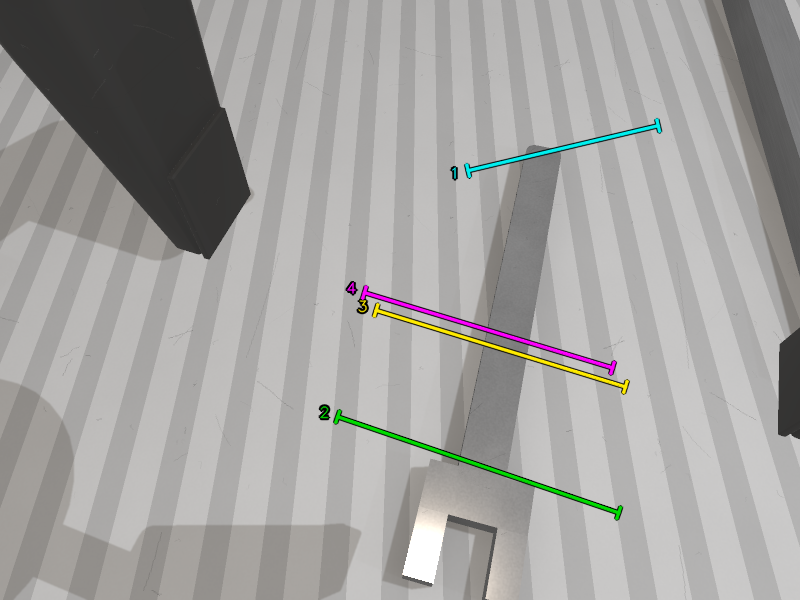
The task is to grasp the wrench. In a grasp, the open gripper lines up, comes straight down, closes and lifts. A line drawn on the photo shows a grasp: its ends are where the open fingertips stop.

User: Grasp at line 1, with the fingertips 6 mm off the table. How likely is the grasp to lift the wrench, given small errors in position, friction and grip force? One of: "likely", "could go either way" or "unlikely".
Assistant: unlikely
